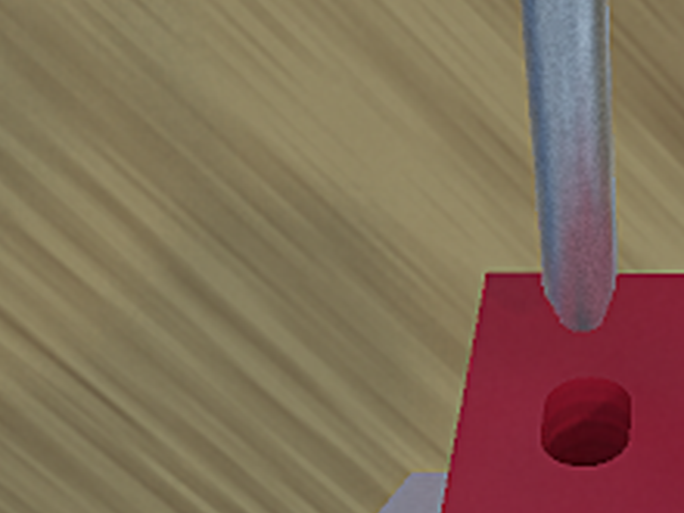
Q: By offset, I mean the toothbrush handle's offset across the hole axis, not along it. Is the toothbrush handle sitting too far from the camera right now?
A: Yes
